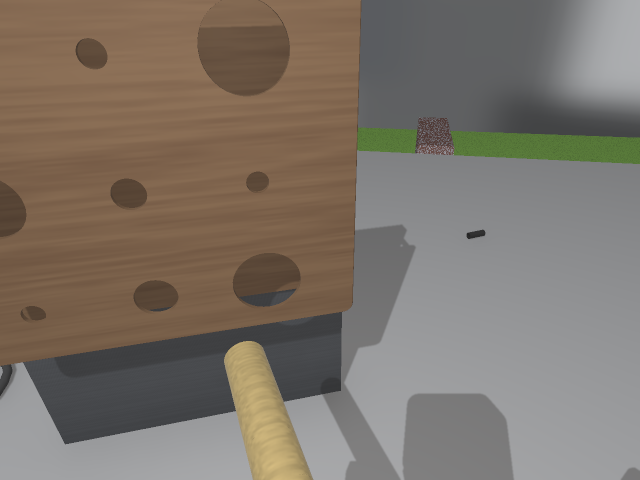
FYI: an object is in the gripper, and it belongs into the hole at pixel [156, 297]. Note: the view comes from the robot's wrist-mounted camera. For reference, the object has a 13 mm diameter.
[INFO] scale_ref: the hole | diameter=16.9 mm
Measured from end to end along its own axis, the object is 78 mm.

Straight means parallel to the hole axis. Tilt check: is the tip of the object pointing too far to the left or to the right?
left
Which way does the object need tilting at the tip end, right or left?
Right
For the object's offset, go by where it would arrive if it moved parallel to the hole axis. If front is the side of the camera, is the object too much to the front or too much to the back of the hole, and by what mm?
Too much to the front, 9.2 mm.
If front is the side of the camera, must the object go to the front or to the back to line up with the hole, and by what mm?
To the back, 9.2 mm.
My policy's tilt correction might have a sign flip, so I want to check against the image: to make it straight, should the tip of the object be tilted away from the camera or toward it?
The tip should be tilted toward the camera.
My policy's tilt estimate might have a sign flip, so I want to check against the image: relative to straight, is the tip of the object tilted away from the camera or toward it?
The tip is tilted away from the camera.
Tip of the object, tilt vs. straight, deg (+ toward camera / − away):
-4°
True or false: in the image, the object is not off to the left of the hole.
True
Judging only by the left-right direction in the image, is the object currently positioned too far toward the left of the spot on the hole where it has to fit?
No
